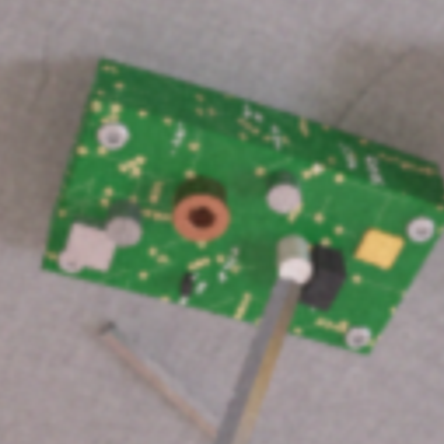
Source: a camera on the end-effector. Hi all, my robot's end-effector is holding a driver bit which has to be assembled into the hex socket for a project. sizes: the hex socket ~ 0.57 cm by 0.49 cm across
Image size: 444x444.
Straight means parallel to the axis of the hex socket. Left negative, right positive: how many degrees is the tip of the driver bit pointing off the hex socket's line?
15°
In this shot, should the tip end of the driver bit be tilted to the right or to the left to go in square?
It should be tilted to the left.
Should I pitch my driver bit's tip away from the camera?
No.
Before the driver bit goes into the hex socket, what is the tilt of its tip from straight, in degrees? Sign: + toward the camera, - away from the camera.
-5°
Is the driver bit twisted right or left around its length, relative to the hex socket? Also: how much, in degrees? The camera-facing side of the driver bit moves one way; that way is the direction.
Hard to tell from this view: probably between 30° left and 6° right. A closer look or another angle would help.
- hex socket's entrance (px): (201, 218)
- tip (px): (287, 287)
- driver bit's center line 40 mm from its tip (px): (232, 437)
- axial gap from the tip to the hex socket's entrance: 22.9 mm
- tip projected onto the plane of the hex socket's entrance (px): (278, 214)
